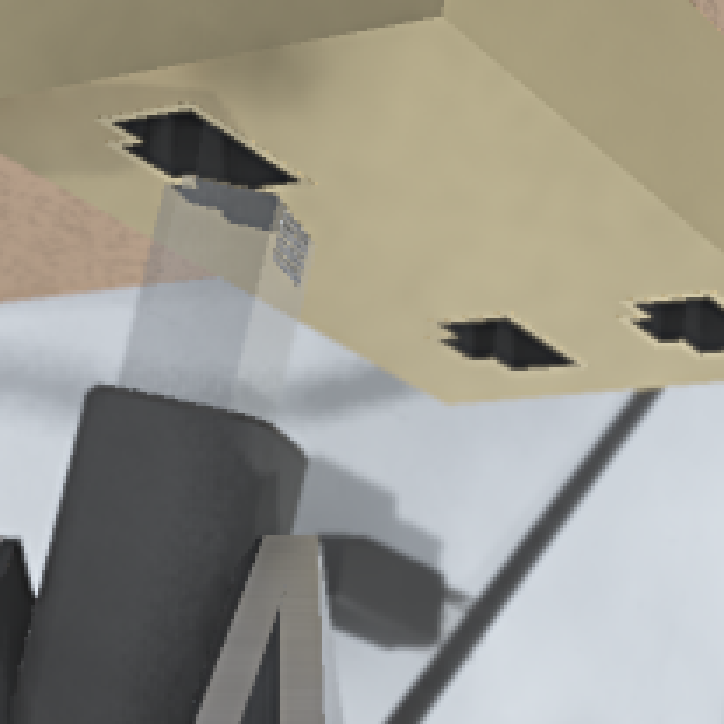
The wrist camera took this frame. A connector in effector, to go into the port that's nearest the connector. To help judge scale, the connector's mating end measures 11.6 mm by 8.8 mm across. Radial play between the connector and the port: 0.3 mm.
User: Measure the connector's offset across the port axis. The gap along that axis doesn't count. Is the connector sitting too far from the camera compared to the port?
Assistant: No

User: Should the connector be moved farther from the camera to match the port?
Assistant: Yes

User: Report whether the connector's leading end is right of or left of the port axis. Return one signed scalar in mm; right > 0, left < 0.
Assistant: 3.5

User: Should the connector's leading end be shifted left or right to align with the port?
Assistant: left

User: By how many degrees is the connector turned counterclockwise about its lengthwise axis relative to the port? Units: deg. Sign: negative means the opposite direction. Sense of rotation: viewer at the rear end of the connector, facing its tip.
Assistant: -27

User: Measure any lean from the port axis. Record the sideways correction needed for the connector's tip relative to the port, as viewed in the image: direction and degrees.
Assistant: Left, 5°

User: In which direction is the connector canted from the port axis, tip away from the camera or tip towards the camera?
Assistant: towards

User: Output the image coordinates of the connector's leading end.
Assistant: (252, 208)

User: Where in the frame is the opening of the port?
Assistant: (208, 152)

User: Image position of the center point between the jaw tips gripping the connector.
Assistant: (156, 643)

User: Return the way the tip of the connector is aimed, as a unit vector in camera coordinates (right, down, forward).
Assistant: [0.22, -0.98, 0.05]

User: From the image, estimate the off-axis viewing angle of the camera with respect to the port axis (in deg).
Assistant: 67°

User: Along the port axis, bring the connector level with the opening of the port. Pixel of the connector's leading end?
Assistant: (263, 128)
